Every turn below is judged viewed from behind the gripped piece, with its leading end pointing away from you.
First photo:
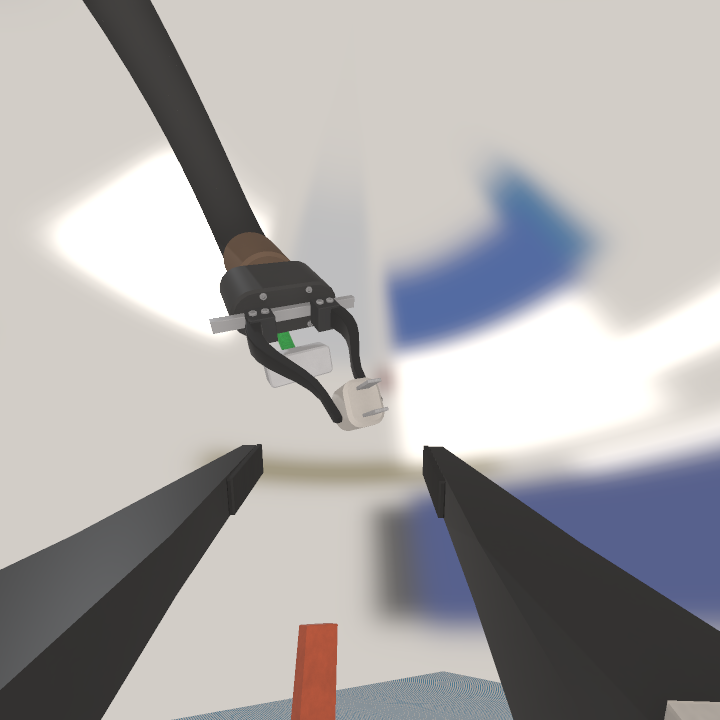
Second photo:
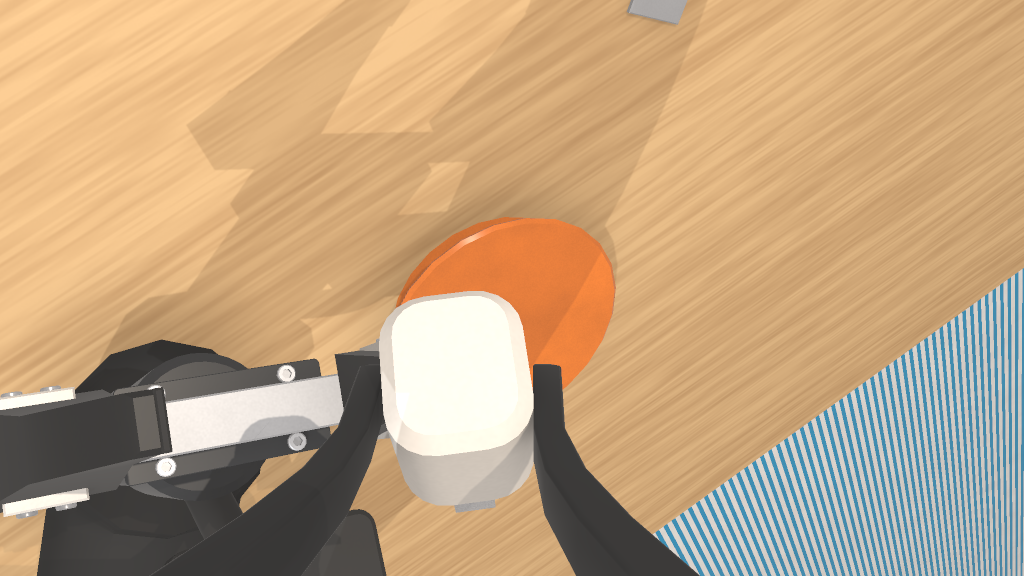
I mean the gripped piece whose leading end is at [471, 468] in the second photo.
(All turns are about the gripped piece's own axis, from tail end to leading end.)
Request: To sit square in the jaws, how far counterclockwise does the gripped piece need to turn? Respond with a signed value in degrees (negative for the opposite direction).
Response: -8
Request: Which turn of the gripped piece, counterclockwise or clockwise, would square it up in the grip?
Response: clockwise
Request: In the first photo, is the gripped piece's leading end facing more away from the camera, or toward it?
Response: toward
